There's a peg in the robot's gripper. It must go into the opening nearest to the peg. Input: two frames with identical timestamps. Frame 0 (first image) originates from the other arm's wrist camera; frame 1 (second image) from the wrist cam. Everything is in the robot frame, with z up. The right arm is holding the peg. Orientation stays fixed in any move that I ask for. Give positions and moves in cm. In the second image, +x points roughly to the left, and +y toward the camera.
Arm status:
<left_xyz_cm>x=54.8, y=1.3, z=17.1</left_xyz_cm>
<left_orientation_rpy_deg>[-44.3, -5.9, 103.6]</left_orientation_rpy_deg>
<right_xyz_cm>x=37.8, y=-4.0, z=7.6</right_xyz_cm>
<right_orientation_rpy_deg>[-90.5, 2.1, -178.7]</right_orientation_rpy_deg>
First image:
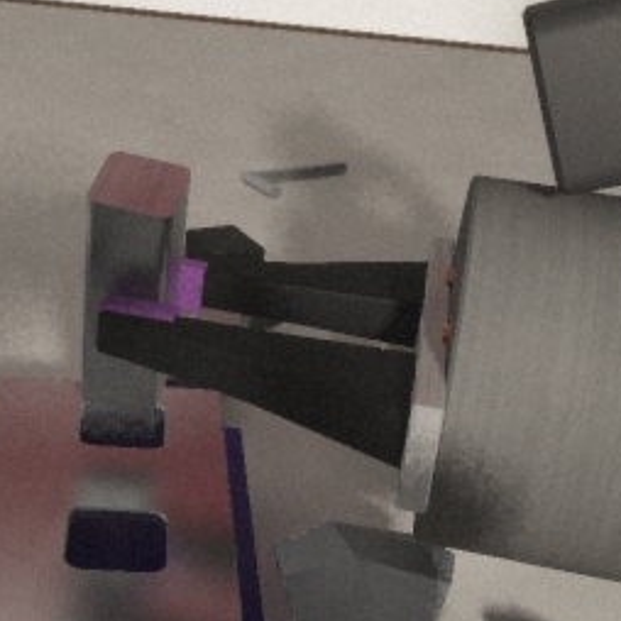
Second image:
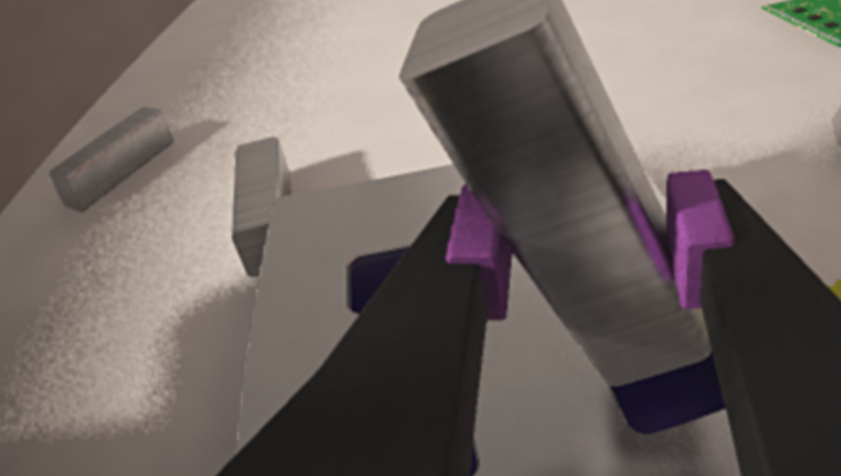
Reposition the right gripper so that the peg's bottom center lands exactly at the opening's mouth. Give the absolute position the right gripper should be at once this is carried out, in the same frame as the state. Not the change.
x=37.5, y=-4.1, z=6.2
